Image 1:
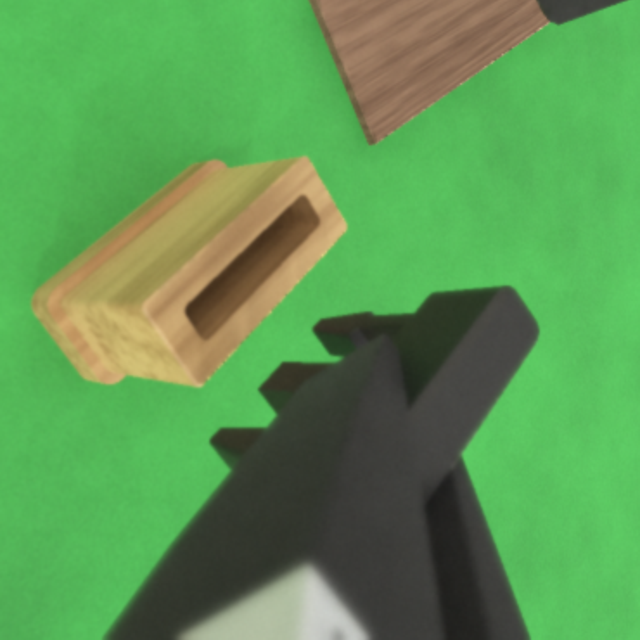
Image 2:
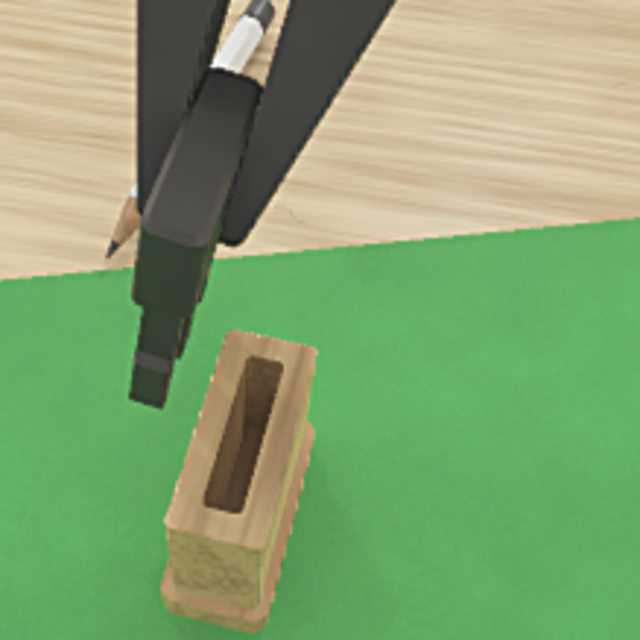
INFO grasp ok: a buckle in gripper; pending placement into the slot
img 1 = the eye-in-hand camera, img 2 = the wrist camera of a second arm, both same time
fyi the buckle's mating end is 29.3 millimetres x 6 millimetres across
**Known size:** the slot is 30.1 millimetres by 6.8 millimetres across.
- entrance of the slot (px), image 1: [257, 262]
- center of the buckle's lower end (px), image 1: [279, 389]
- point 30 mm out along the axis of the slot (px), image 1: [390, 260]
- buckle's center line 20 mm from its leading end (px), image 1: [352, 394]
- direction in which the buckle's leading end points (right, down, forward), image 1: [-0.60, 0.22, 0.77]
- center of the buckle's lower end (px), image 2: [168, 343]
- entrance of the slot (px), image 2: [244, 431]
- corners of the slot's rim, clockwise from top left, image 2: [247, 354], [285, 362], [241, 516], [200, 505]
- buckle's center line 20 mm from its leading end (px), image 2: [184, 262]
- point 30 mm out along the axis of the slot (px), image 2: [250, 319]
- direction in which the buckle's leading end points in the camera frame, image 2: [-0.17, 0.47, 0.86]
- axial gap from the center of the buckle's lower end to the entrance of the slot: 3.9 mm
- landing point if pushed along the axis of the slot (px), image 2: [169, 356]
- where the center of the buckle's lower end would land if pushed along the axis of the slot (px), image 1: [264, 387]
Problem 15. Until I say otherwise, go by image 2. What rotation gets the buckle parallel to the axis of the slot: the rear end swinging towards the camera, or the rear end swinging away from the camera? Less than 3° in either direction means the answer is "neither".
neither
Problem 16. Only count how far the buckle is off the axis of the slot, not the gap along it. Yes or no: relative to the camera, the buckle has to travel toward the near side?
Yes
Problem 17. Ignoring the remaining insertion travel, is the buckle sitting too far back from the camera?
Yes.
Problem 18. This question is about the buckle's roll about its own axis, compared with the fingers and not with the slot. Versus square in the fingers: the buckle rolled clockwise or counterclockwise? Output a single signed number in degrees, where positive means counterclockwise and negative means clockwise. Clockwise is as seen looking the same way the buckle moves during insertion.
0
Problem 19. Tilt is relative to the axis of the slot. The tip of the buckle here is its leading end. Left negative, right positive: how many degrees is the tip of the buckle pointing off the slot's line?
-9°
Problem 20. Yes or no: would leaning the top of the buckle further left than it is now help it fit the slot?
yes
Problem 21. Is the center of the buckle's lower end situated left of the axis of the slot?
yes
